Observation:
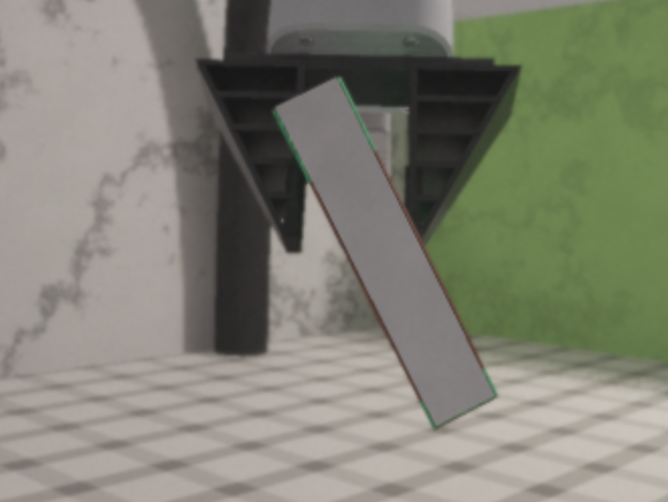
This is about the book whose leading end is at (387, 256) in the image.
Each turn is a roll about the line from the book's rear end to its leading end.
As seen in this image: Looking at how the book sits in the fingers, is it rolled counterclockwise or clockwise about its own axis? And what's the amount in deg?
counterclockwise, 27.8 degrees
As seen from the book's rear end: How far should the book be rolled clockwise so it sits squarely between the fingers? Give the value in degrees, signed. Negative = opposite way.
-27.8
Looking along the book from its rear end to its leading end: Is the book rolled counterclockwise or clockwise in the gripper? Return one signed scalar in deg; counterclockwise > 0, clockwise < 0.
-27.8
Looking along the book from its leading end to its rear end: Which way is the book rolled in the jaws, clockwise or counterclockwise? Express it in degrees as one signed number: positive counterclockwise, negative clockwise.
27.8
